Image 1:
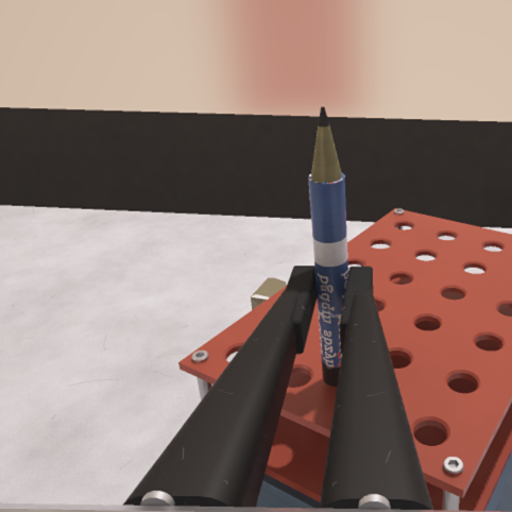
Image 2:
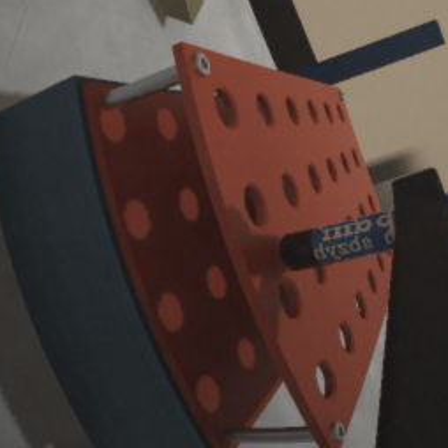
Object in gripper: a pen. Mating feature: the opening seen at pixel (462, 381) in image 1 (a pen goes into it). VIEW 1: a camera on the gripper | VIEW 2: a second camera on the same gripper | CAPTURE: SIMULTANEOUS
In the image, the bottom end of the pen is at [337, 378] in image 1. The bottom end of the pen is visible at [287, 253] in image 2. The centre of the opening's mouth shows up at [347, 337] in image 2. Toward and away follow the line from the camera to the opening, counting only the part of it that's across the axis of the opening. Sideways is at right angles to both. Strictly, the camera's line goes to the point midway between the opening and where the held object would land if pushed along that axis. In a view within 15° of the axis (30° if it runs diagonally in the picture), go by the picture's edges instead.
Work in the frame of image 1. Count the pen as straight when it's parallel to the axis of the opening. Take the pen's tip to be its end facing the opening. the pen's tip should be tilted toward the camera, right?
yes
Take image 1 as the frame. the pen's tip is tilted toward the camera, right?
no
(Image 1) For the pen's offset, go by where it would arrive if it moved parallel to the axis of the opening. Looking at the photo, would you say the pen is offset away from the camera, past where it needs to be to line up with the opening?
No
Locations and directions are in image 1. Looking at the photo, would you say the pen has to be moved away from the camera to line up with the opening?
Yes
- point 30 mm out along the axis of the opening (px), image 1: [468, 309]
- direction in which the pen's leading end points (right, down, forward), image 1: [0.00, 0.89, 0.46]
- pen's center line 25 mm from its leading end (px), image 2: [376, 233]
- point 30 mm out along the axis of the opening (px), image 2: [437, 316]
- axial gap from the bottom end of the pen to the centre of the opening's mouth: 1.7 mm
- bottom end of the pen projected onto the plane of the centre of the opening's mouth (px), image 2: [281, 254]
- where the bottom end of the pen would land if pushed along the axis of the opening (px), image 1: [337, 382]
